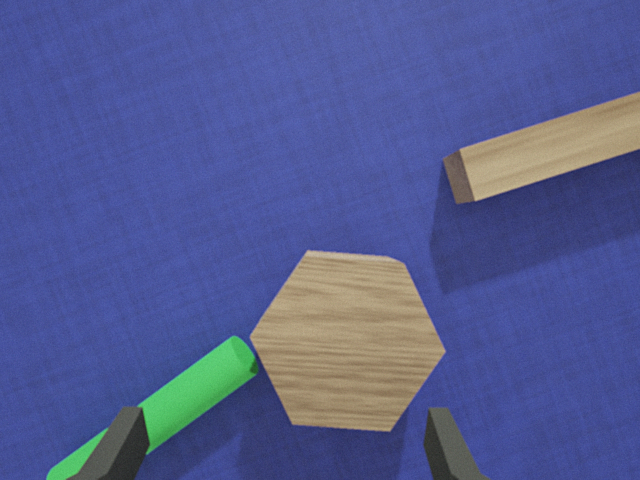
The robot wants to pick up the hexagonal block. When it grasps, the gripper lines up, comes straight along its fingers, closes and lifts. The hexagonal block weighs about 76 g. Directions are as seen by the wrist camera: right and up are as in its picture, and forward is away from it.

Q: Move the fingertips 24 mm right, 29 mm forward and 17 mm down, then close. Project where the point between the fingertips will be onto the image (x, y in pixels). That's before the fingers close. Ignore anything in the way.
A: (346, 434)

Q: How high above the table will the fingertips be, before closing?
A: 15 mm

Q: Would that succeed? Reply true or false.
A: false
